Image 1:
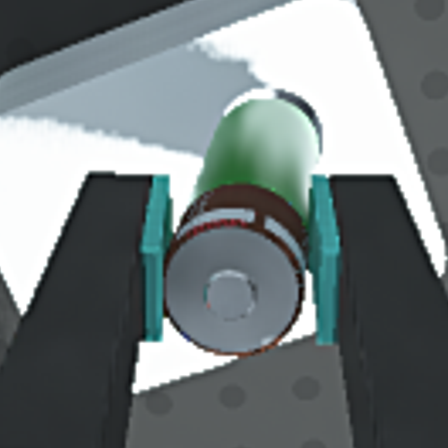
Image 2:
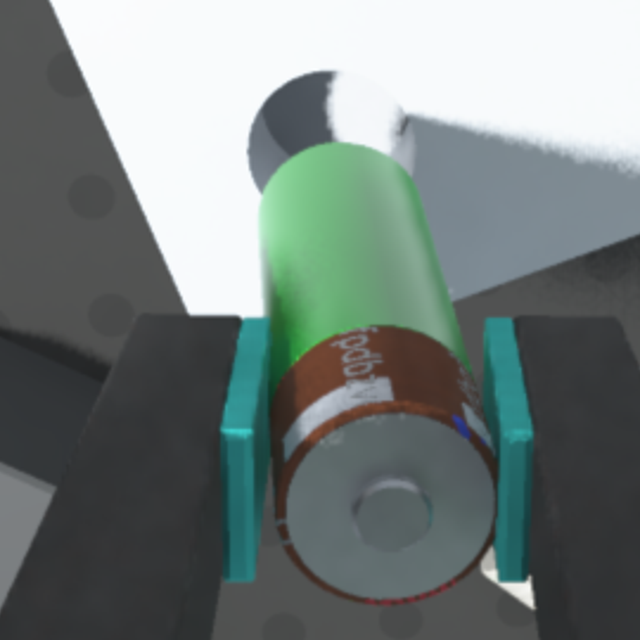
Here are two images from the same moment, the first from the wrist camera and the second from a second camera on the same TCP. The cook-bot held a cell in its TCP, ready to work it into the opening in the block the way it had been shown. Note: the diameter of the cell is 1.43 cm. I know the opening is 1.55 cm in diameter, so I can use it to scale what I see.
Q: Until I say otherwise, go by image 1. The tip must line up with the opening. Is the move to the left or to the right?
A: Right
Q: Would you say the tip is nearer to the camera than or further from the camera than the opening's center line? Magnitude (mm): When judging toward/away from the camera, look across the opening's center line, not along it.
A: 3 mm nearer
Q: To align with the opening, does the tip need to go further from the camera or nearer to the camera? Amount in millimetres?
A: 3 mm further
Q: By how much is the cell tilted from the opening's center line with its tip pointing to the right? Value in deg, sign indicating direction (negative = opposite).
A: 5
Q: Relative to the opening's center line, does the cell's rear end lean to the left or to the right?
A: Left
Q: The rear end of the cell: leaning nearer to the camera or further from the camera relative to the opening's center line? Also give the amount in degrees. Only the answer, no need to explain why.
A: 4 deg nearer
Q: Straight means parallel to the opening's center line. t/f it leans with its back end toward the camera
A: true
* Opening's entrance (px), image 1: (271, 139)
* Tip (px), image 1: (265, 148)
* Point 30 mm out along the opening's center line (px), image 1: (276, 220)
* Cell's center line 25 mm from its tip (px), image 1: (251, 208)
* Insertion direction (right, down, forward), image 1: [-0.01, -0.29, 0.96]
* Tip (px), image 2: (340, 219)
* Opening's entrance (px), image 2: (331, 152)
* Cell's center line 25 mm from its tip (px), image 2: (361, 339)
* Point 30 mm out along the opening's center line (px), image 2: (321, 256)
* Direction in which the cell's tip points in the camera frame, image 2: [-0.09, -0.34, 0.93]
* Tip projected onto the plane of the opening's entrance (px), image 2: (342, 181)
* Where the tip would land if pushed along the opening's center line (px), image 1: (264, 121)
